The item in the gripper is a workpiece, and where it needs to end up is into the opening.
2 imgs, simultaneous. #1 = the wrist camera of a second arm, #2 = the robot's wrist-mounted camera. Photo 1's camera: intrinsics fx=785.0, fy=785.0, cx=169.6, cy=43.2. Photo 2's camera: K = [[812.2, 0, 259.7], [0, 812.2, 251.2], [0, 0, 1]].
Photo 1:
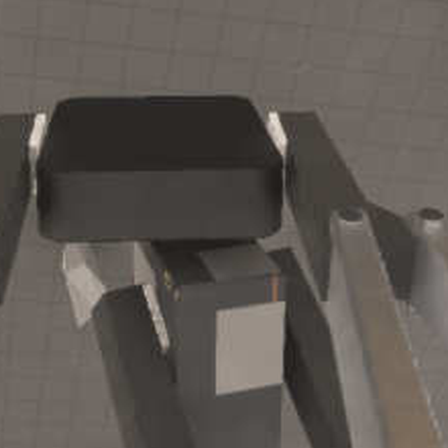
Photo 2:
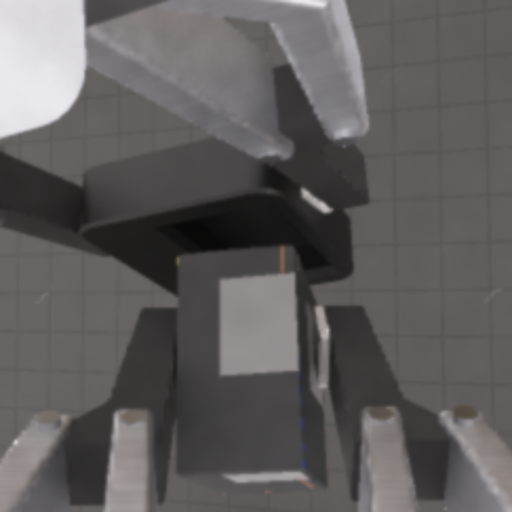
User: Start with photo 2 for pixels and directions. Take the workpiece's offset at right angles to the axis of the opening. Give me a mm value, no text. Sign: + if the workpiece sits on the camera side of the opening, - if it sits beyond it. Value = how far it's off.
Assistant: 7
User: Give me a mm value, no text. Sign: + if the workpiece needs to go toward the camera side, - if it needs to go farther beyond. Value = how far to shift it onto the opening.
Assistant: -7
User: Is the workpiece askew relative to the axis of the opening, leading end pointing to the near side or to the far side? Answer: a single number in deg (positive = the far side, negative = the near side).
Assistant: -1
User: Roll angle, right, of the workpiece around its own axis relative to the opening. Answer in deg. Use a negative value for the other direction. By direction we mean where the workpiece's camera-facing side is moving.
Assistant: 13
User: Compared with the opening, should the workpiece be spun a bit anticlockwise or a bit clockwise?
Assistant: anticlockwise
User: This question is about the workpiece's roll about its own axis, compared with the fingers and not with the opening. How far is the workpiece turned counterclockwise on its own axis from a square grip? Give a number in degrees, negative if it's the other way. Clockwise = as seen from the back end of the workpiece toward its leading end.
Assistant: 12
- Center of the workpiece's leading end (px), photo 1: [202, 237]
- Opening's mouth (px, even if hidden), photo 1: [188, 187]
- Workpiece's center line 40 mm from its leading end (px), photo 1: [200, 381]
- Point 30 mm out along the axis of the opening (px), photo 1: [188, 296]
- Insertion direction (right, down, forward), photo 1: [0.00, -0.98, -0.19]
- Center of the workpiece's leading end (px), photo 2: [254, 280]
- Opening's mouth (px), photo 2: [254, 252]
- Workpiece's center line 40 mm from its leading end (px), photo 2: [258, 448]
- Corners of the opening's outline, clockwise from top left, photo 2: [165, 229], [268, 207], [332, 272], [243, 287]
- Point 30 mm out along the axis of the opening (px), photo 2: [256, 366]
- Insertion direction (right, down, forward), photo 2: [-0.02, -0.92, 0.39]
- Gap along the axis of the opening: 11 mm
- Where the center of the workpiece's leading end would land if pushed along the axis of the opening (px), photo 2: [253, 241]
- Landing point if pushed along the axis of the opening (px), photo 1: [202, 197]
